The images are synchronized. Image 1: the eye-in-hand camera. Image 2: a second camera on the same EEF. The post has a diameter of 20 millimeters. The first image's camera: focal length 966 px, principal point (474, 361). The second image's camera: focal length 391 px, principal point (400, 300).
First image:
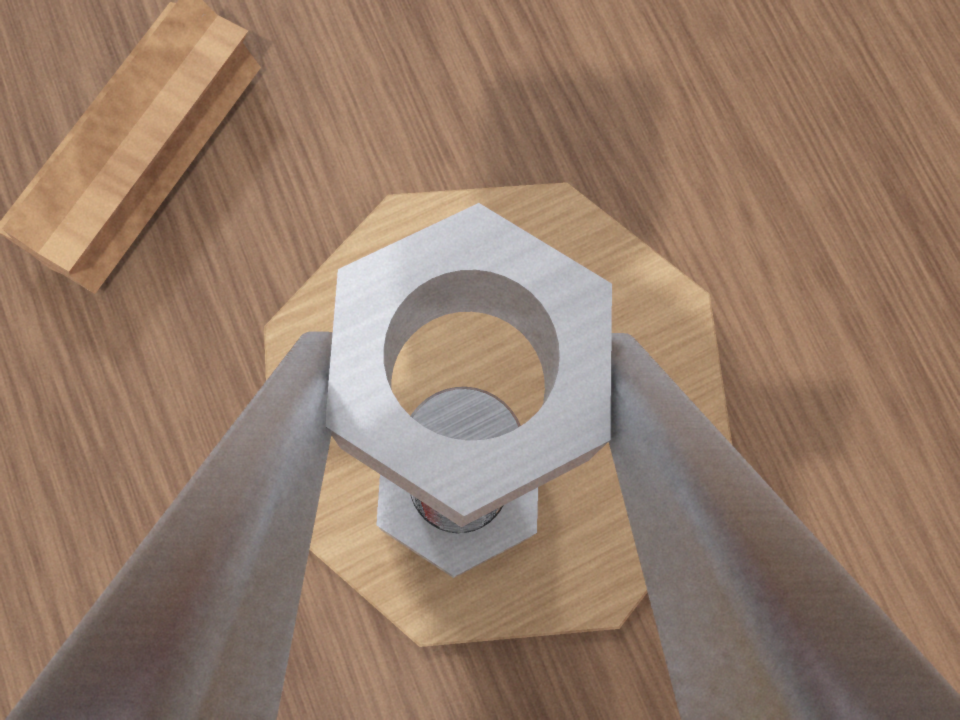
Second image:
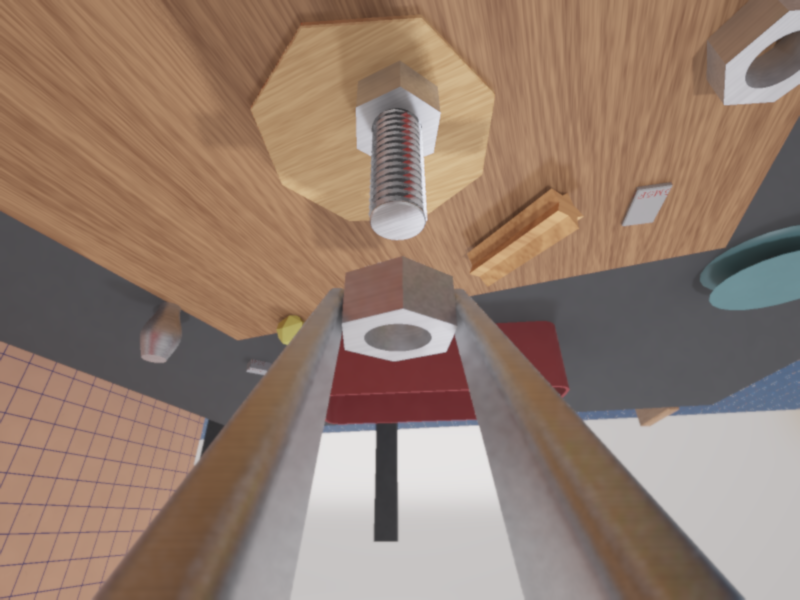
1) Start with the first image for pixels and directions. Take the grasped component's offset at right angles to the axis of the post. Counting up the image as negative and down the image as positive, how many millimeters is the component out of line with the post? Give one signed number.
-4.4 mm
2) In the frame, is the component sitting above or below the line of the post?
Above
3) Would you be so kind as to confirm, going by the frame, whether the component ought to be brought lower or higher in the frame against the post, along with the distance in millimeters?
Lower, 4.4 mm
